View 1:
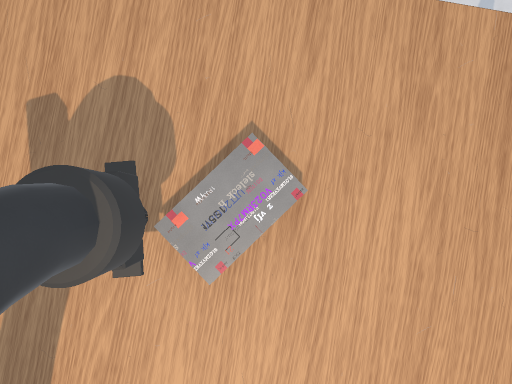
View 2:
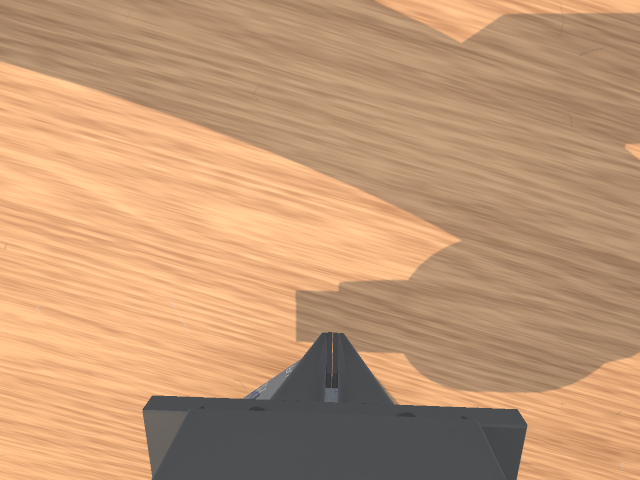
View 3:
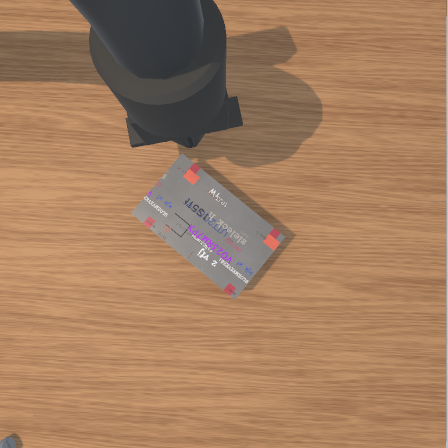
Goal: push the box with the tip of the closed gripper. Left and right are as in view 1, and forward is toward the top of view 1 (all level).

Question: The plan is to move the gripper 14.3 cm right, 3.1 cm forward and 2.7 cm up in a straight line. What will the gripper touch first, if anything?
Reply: The box
